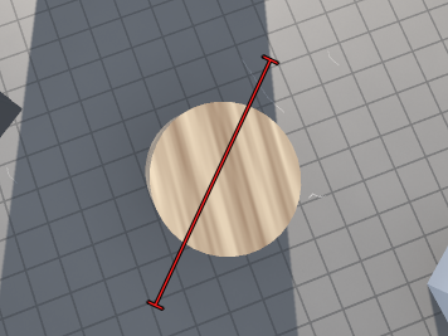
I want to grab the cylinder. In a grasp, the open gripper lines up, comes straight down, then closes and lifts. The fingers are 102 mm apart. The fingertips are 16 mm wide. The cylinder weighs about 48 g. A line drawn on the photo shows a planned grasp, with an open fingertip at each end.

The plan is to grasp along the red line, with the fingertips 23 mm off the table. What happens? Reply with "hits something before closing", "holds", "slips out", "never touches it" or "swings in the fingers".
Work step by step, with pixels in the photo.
Open fingertips: (155, 305) and (270, 59)
Way in: clear.
The fingers overlap it by 13 mm from their tips.
Width at the pads: 52 mm
Once gripped, the pads press on it head-on.
Weight: about 48 g
Center of mass: (215, 173), 1 mm horizontally from the middle of where it's gripped
The pads can hold that.
Answer: holds
